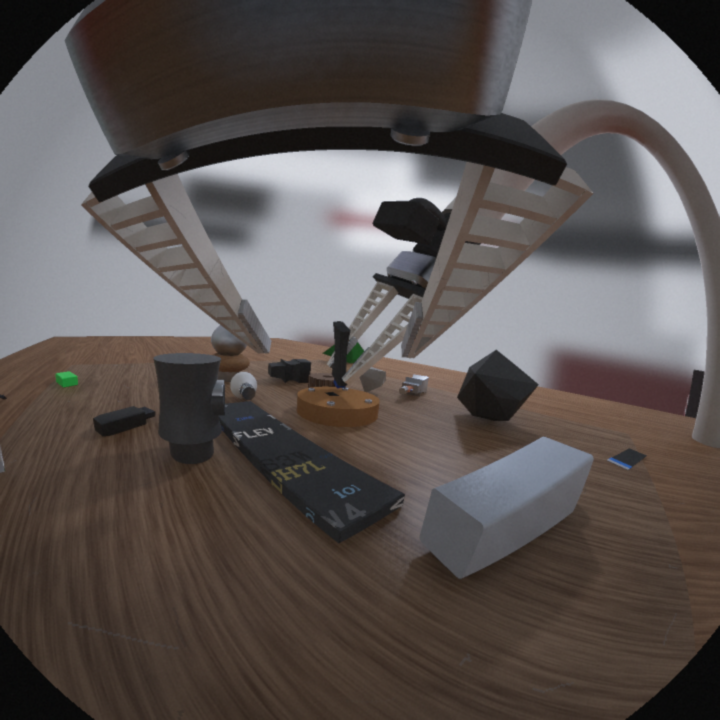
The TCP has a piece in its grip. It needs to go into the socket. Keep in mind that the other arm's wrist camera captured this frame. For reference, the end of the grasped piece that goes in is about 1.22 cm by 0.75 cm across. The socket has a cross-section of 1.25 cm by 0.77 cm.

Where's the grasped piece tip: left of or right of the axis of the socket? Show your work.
Tip at (339, 385), socket at (331, 393)
Gap along the axis ≈ 3.8 mm
Pushed straight in, it lands at (338, 389)
Its miss has a component of 6.8 px right
Scale that way ≈ 1.16 px/mm
Offset = 6.8 / 1.16 = 5.9 mm
=> right
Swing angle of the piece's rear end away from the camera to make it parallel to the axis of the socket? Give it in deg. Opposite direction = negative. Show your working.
If it were straight, the piece would be seen about 78° from end-on
It's seen about 58° from end-on
Its rear end leans 78 - 58 = 20° toward the camera, so its tip points away from the camera
=> 20
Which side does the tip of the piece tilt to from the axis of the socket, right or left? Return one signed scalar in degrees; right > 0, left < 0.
3
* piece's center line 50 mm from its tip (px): (341, 332)
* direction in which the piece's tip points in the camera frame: [-0.07, 0.89, 0.45]
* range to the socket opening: 23.1 cm
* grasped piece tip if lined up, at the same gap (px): (331, 389)
